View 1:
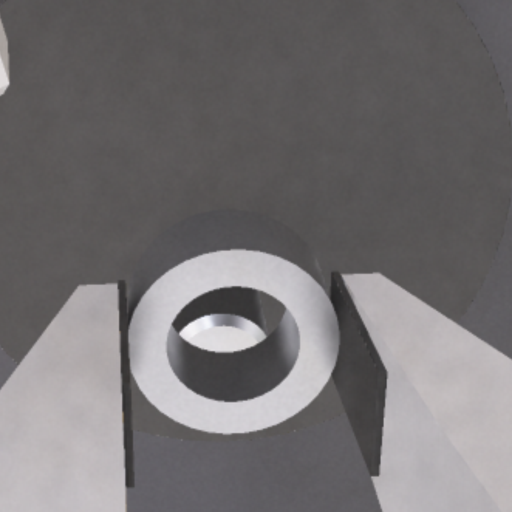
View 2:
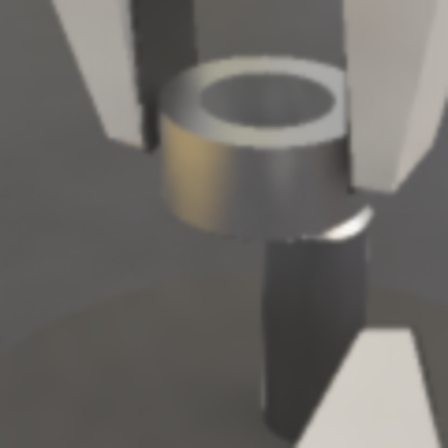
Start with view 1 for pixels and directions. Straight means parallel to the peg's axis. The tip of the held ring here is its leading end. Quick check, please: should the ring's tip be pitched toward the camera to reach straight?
No
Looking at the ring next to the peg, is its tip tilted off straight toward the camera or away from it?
Its tip is tilted off toward the camera.
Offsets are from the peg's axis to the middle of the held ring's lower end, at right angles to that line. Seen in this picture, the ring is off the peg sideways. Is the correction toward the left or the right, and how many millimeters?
Toward the left, 2 mm
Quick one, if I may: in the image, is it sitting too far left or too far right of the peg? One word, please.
right
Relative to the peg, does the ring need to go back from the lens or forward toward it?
Back from the lens, 18 mm.
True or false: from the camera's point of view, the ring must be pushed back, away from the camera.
True
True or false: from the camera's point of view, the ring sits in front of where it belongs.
True
